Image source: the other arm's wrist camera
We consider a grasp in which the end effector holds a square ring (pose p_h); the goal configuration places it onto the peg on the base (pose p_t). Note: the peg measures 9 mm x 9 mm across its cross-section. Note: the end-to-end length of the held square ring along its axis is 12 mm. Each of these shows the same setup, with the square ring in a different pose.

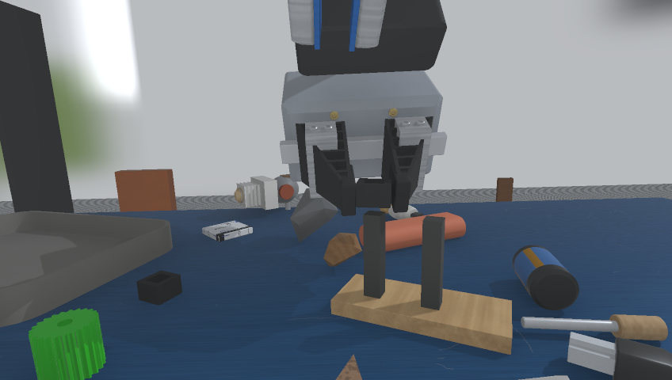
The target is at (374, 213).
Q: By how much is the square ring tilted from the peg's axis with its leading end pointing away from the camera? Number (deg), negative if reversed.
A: 0
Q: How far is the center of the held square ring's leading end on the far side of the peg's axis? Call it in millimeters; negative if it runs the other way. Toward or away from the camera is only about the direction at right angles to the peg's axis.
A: -0.2
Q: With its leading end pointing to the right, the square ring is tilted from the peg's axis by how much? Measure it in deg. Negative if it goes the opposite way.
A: -1
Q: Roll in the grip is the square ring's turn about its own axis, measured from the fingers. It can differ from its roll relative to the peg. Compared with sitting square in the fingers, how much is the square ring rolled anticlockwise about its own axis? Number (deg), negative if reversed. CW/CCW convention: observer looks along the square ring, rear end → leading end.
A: -13
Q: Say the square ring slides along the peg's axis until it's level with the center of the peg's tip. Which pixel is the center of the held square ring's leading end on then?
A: (374, 213)
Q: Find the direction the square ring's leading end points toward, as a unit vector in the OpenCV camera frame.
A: [0.01, 0.98, 0.21]

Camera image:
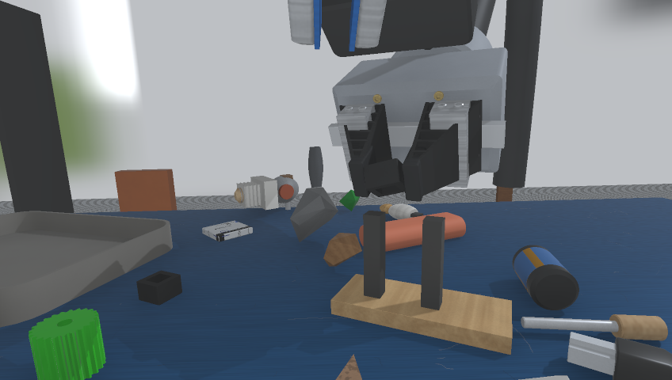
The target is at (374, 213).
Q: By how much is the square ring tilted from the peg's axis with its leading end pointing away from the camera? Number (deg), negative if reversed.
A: -29
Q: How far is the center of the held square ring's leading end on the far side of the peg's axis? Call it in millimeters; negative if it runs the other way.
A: -9.4
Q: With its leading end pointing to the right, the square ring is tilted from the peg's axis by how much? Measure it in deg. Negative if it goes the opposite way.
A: +6
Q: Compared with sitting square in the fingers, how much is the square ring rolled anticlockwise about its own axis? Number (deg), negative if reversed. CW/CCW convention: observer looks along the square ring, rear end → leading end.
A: -3
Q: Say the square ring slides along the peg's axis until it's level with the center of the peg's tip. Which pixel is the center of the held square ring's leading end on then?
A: (388, 218)
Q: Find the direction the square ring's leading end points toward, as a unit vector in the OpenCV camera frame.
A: [0.07, 0.95, -0.31]

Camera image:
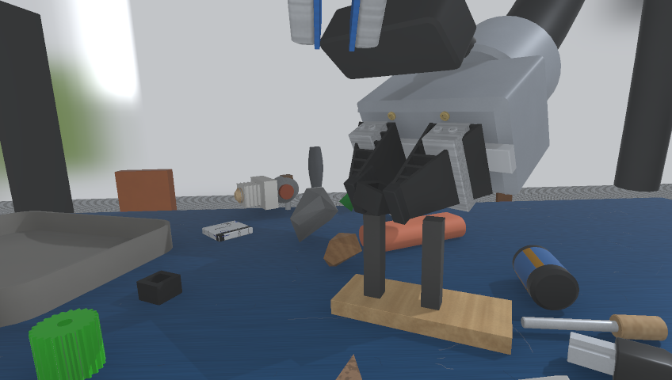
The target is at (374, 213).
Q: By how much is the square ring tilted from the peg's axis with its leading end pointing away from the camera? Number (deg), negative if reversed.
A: +5
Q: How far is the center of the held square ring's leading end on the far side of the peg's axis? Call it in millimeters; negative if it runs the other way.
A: +0.2
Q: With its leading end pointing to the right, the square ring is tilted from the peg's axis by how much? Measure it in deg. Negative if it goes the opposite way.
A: -14
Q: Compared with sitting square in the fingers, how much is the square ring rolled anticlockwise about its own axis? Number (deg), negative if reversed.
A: +1
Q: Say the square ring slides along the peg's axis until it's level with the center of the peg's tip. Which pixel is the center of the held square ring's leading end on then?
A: (374, 213)
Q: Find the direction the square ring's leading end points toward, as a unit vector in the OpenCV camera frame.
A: [-0.21, 0.93, 0.30]

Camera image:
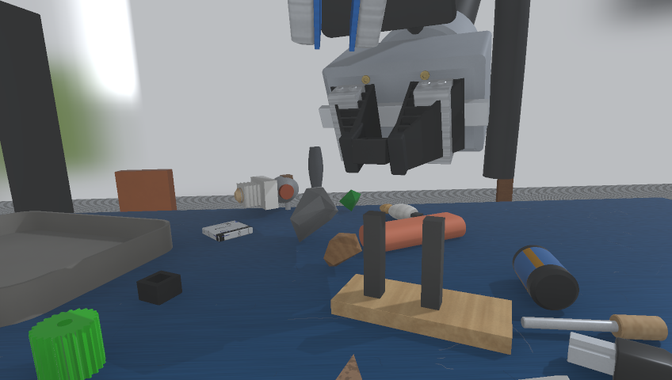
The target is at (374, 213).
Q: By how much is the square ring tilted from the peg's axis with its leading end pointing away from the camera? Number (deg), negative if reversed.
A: 0
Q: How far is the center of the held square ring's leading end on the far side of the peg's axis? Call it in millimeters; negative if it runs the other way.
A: 0.0
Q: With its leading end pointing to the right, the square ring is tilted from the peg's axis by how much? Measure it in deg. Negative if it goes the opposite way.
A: 0
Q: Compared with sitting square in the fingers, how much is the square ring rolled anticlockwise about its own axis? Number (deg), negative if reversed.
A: 0
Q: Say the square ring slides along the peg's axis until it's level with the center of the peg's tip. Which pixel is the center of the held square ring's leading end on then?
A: (374, 213)
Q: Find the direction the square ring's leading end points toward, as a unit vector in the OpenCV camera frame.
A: [0.02, 0.98, 0.20]

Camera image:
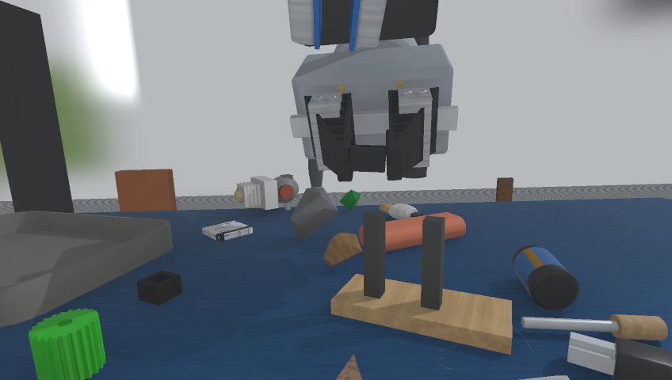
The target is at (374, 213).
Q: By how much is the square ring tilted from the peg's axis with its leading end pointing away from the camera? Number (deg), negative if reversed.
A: +1
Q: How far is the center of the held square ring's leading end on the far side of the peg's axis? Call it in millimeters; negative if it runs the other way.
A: +1.7
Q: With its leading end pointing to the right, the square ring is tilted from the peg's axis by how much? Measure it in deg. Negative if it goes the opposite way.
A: -2
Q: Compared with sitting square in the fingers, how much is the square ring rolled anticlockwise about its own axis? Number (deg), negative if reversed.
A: 0
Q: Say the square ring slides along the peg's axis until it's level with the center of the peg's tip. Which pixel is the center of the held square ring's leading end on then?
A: (368, 212)
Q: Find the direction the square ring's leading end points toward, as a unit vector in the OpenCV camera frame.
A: [-0.02, 0.98, 0.21]

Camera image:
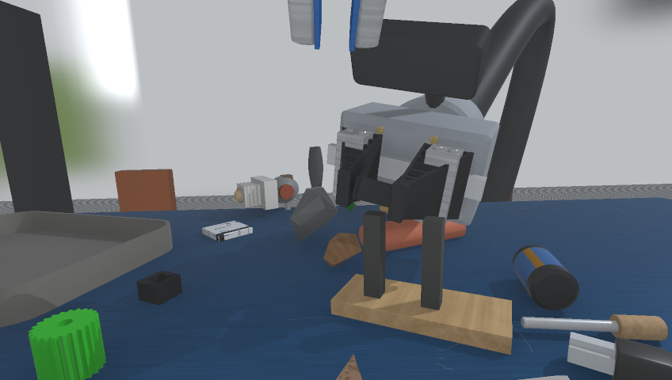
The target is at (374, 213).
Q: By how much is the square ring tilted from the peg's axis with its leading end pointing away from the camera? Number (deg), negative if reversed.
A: -12
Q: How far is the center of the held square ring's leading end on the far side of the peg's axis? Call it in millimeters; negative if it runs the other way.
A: +0.8
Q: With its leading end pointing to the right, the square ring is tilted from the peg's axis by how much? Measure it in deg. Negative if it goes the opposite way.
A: -15
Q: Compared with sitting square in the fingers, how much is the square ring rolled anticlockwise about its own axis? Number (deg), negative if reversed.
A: +29
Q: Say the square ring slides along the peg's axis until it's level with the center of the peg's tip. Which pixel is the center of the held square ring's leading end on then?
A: (369, 212)
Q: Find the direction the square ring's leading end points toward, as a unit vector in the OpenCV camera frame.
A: [-0.26, 0.97, 0.02]
